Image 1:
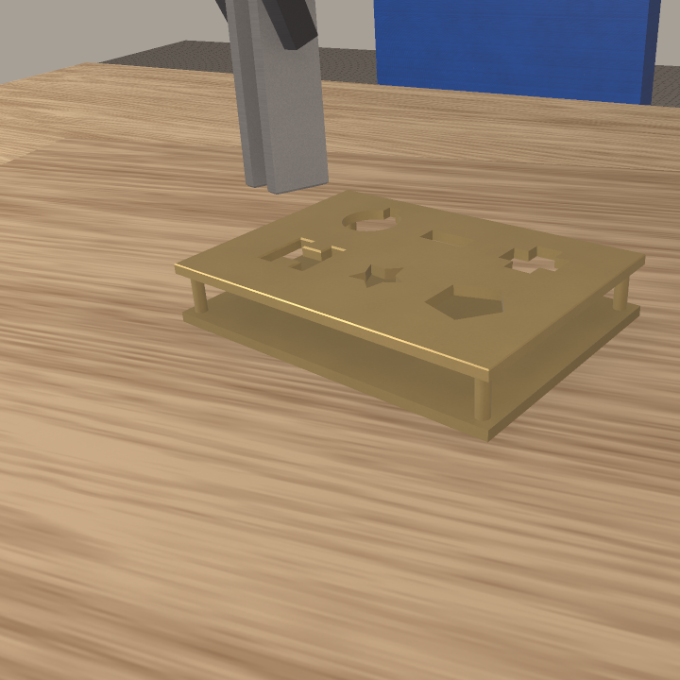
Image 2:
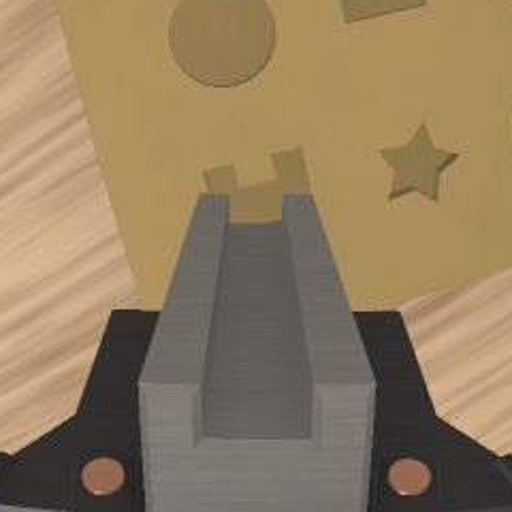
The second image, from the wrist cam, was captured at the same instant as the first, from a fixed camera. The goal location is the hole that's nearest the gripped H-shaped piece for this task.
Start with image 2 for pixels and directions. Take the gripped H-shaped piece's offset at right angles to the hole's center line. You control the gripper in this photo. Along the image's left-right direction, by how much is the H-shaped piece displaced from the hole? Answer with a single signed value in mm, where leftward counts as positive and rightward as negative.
+4.5 mm

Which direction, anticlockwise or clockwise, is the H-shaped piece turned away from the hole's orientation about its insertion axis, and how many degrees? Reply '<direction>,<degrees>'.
clockwise,14

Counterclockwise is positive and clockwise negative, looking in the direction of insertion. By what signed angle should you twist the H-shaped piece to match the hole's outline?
+14°

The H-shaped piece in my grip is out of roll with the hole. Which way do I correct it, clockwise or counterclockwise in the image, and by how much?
Counterclockwise, by 14°.

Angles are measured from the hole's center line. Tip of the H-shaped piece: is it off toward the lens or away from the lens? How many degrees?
Away from the lens, 4°

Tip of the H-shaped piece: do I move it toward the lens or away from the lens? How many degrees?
Toward the lens, 4°

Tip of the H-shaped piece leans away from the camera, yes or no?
Yes

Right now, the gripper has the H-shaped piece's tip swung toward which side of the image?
Right

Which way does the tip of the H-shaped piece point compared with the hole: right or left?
Right
